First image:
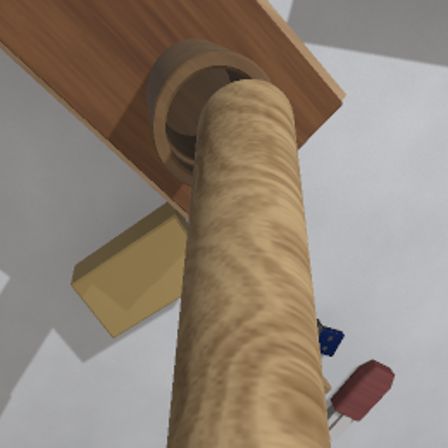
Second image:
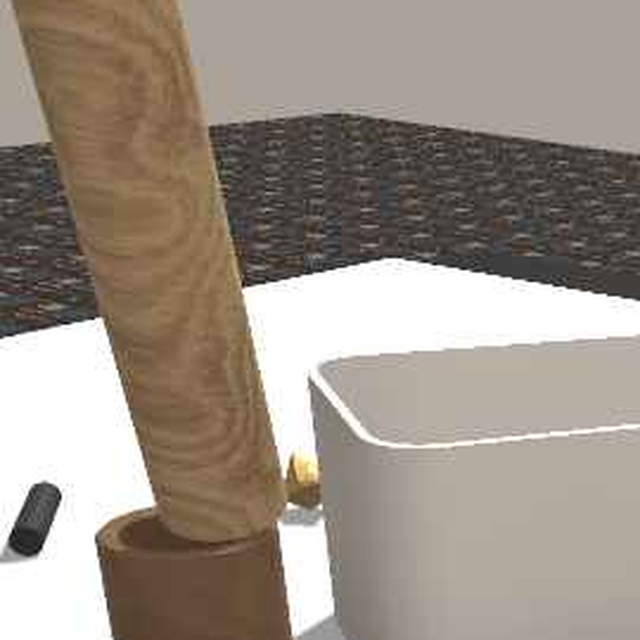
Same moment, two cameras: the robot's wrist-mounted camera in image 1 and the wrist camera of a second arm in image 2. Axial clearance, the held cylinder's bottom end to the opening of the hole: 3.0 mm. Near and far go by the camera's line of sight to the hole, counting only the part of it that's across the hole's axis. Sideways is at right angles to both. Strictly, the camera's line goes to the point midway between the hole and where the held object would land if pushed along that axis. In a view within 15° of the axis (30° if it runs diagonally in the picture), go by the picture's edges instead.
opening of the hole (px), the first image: (214, 125)
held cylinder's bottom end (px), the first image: (244, 128)
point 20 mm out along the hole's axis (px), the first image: (229, 146)
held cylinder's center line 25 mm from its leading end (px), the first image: (245, 206)
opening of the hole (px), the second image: (187, 527)
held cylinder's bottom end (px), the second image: (223, 503)
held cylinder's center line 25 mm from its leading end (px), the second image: (187, 359)
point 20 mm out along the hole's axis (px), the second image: (167, 393)
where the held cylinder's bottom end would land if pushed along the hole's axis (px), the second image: (226, 522)
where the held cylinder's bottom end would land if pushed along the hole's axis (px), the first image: (242, 125)

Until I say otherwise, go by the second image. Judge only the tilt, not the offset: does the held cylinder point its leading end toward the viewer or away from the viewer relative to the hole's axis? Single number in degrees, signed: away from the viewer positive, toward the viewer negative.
18.5

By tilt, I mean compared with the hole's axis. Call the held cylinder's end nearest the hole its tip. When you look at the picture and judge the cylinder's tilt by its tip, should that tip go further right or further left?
The tip should go further left.

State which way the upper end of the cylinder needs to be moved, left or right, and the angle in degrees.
Right, 4.8 degrees
